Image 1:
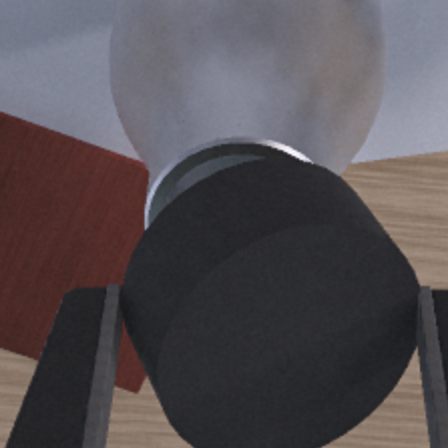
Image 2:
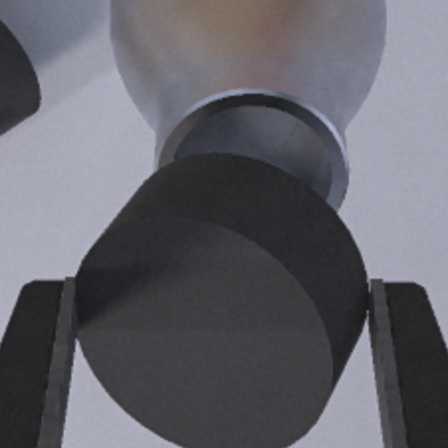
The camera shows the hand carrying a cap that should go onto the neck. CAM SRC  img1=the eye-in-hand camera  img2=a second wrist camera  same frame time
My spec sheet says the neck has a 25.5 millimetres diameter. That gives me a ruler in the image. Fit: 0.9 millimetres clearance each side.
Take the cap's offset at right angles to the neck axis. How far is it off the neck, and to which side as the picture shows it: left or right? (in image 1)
1 mm to the right
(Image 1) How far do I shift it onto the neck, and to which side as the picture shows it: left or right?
1 mm to the left
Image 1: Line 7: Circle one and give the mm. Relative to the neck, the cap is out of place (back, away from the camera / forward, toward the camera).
Forward, toward the camera, 3 mm
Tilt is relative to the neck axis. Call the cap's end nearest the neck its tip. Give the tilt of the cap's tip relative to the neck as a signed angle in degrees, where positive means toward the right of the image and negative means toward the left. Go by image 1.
-21°
